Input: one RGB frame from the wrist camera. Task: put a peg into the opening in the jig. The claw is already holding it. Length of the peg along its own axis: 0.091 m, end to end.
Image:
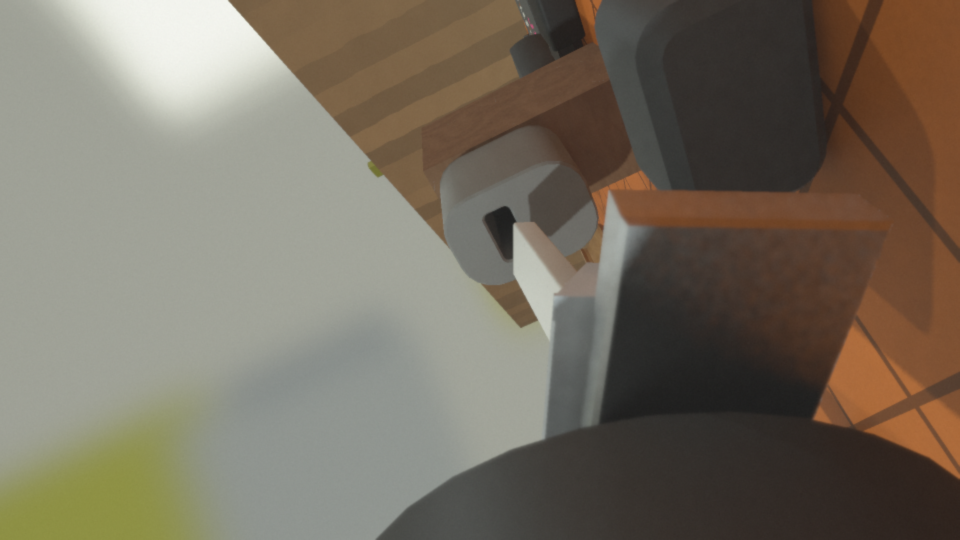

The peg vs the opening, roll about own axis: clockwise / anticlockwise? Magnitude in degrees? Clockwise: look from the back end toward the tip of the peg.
clockwise, 25.7 deg
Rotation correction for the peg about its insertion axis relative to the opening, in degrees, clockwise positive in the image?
-25.7
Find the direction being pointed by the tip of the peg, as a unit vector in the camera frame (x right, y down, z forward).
[-0.13, -0.33, 0.94]
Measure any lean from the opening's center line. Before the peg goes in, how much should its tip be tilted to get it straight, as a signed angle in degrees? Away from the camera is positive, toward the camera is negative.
-11.7°
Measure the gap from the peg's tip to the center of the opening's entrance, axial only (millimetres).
12 mm
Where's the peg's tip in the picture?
(524, 249)
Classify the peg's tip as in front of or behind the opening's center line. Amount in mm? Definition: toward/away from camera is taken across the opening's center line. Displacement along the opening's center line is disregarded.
0 mm
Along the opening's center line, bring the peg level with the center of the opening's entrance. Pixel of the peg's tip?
(518, 230)
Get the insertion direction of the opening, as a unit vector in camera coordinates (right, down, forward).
[-0.11, -0.53, 0.84]
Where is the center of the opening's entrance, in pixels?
(507, 234)
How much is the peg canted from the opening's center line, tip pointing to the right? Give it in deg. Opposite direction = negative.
-4.9
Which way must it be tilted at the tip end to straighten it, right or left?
right
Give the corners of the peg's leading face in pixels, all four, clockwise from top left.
(513, 222), (535, 221), (534, 274), (513, 275)
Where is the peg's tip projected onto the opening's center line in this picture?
(512, 253)
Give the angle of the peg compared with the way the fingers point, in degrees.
14.2 deg
